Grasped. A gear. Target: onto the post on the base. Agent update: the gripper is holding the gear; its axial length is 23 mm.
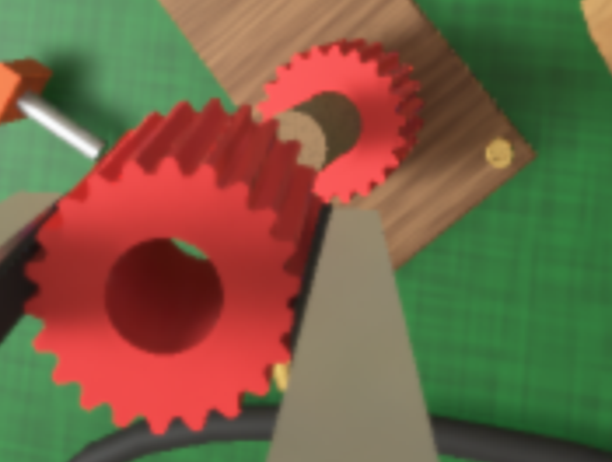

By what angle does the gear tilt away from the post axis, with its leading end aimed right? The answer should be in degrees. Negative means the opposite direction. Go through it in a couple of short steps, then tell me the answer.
Leading end at (210, 211)
20 mm back along its center line: (170, 283)
If it were straight, that would be at (140, 256)
The difference has a component of 29.2 px right
At about 8.59 px/mm, that's 29.2 / 8.59 = 3.4 mm
Its tail end leans asin(3.4 / 20) = 10° that way, so its leading end points left
=> -10

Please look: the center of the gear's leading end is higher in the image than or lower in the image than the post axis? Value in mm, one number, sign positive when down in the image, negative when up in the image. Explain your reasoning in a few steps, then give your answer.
Leading end at (210, 211), post at (290, 148)
Gap along the axis ≈ 34.4 mm
Pushed straight on, it lands at (289, 159)
Its miss has a component of 11.5 px down in the image
Scale that way ≈ 6.16 px/mm
Offset = 11.5 / 6.16 = 1.9 mm
=> 1.9

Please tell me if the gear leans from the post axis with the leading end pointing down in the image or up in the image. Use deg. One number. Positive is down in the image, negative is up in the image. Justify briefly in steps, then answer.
Leading end at (210, 211)
20 mm back along its center line: (170, 283)
If it were straight, that would be at (140, 256)
The difference has a component of 27.0 px down in the image
At about 9.5 px/mm, that's 27.0 / 9.5 = 2.8 mm
Its tail end leans asin(2.8 / 20) = 8° that way, so its leading end points up in the image
=> -8
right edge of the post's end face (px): (326, 149)
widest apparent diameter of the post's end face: 75 px
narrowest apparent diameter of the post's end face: 70 px
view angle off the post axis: 20 degrees
